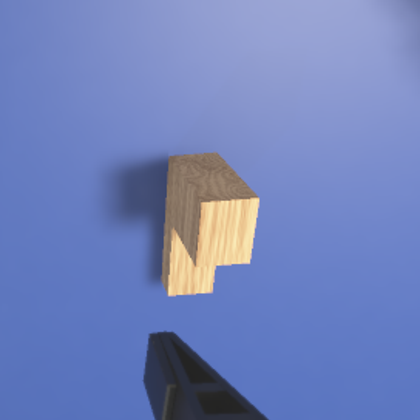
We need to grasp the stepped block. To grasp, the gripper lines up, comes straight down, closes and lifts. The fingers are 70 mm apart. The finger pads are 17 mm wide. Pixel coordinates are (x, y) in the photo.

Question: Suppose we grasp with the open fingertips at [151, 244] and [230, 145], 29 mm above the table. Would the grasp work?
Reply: No.
